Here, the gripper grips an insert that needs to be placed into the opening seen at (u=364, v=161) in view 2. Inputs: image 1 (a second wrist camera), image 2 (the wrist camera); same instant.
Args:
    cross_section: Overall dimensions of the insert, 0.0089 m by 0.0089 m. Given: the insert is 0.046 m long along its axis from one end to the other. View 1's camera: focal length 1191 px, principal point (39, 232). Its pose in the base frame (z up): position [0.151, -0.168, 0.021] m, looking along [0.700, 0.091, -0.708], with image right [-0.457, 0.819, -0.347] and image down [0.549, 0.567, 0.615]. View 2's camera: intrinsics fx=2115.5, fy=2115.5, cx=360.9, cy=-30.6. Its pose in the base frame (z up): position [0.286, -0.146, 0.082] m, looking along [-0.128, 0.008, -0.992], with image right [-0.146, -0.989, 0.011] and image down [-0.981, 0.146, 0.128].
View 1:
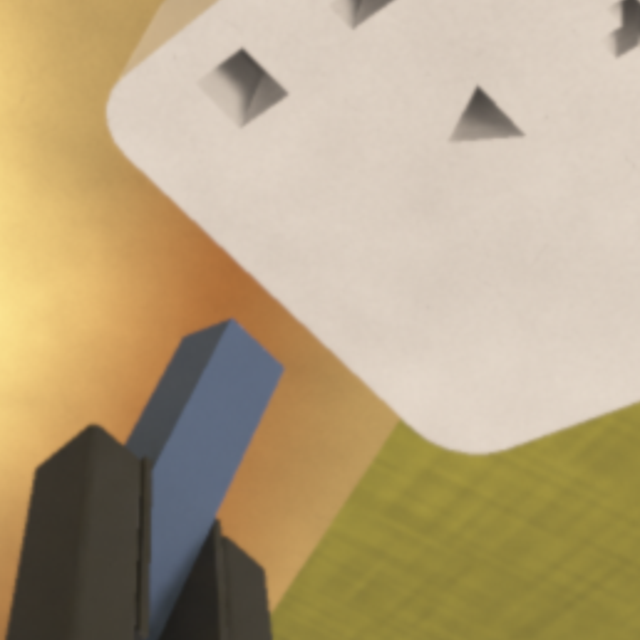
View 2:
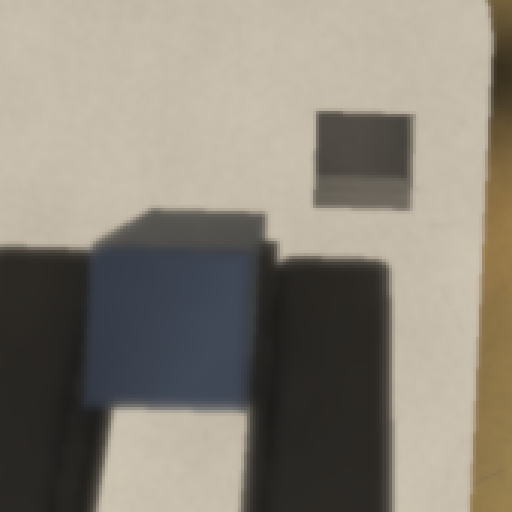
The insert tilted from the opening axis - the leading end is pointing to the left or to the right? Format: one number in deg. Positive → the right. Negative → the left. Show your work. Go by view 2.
Leading end at (206, 268)
30 mm back along its center line: (185, 302)
If it were straight, that would be at (177, 396)
The difference has a component of 8.1 px to the right
At about 15.96 px/mm, that's 8.1 / 15.96 = 0.5 mm
Its back end leans asin(0.5 / 30) = 1° that way, so its leading end points to the left
Answer: -1

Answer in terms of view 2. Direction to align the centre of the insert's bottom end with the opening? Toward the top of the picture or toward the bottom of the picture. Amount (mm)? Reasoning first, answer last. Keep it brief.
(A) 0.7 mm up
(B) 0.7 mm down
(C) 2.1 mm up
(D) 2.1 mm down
Leading end at (206, 268), opening at (364, 161)
Gap along the axis ≈ 41.0 mm
Pushed straight in, it lands at (232, 153)
Its miss has a component of 7.5 px toward the top of the picture
Scale that way ≈ 10.21 px/mm
Offset = 7.5 / 10.21 = 0.7 mm
Answer: B

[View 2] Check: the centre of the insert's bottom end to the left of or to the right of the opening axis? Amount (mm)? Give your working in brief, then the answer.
Leading end at (206, 268), opening at (364, 161)
Gap along the axis ≈ 41.0 mm
Pushed straight in, it lands at (232, 153)
Its miss has a component of 131.1 px to the left
Scale that way ≈ 10.41 px/mm
Offset = 131.1 / 10.41 = 12.6 mm
Answer: 12.6 mm left

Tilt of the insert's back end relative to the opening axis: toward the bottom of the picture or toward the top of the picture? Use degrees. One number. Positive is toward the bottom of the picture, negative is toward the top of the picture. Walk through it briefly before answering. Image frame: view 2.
Leading end at (206, 268)
30 mm back along its center line: (185, 302)
If it were straight, that would be at (177, 396)
The difference has a component of 90.7 px toward the top of the picture
At about 15.45 px/mm, that's 90.7 / 15.45 = 5.9 mm
Its back end leans asin(5.9 / 30) = 11° that way, so its leading end points toward the bottom of the picture
Answer: -11
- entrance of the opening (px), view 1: (241, 88)
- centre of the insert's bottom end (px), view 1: (234, 349)
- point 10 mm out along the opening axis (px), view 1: (224, 128)
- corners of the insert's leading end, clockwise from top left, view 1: (184, 334), (232, 315), (286, 365), (235, 381)
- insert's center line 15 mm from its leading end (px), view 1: (182, 450)
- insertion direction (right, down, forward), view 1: [0.35, -0.61, 0.71]
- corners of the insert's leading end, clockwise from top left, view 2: (151, 208), (266, 212), (262, 328), (146, 324)
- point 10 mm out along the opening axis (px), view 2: (365, 184)
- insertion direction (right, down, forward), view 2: [-0.01, -0.13, 0.99]
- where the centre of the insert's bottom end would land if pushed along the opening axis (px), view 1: (301, 150)
